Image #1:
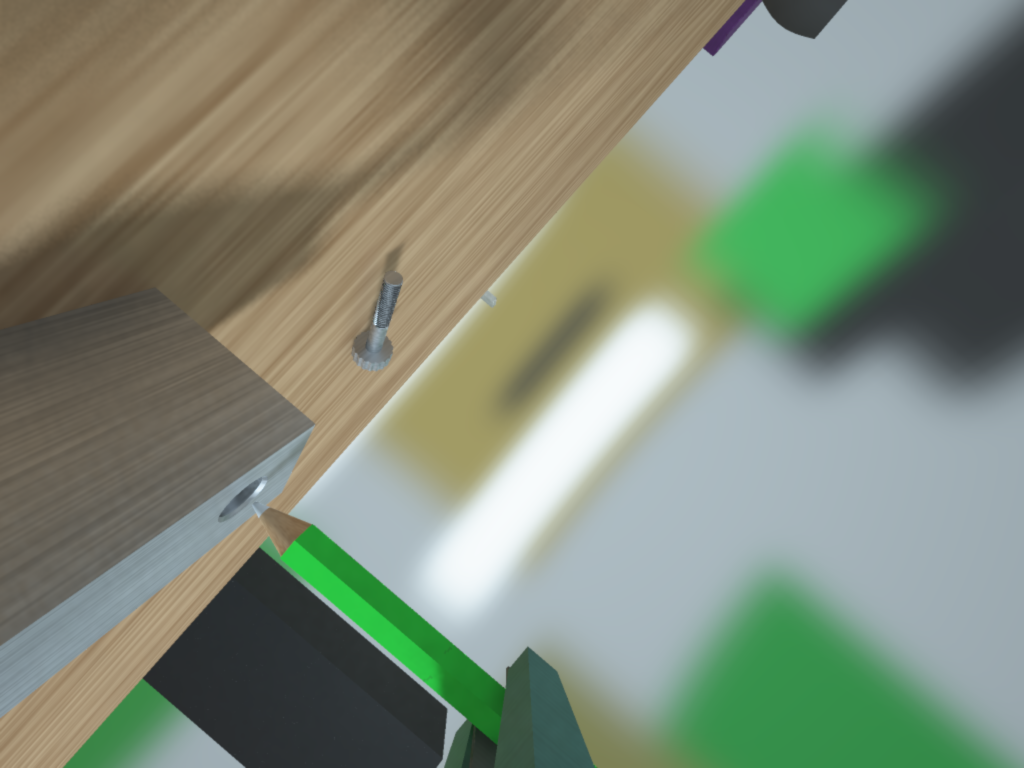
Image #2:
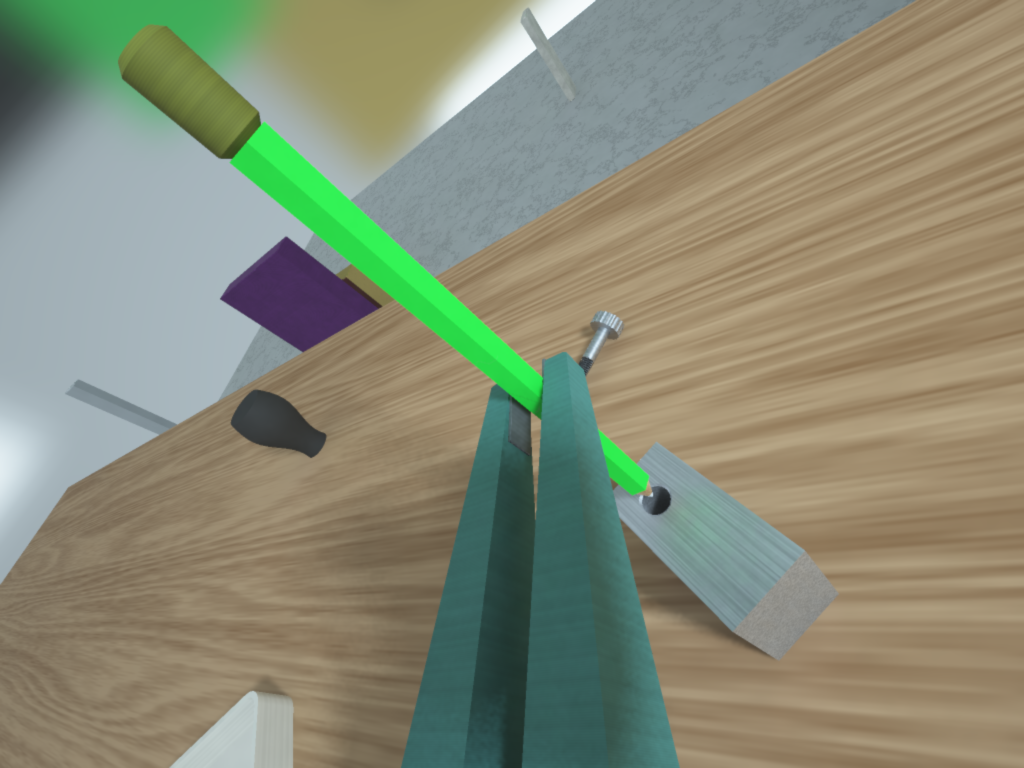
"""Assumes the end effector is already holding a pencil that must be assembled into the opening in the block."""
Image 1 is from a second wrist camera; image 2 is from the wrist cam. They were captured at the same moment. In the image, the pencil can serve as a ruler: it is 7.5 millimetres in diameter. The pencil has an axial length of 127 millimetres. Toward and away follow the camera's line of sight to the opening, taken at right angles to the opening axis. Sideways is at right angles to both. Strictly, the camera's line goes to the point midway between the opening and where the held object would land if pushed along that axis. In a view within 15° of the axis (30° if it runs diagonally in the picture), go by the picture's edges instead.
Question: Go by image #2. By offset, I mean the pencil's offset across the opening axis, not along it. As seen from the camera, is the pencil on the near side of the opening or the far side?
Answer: far
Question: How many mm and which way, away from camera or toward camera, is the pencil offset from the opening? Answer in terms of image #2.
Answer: 0.6 mm away from the camera.
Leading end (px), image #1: (253, 503)
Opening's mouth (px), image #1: (243, 498)
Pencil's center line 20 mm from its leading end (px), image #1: (349, 585)
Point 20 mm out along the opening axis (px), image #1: (339, 581)
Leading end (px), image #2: (651, 495)
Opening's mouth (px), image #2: (655, 499)
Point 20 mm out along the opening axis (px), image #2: (619, 468)
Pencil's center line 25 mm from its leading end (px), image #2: (605, 454)
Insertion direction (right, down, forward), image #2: [0.61, 0.52, 0.60]
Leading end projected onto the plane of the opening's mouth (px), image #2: (654, 497)
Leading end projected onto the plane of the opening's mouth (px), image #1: (246, 497)
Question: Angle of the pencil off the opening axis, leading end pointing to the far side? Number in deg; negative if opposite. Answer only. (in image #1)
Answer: 0
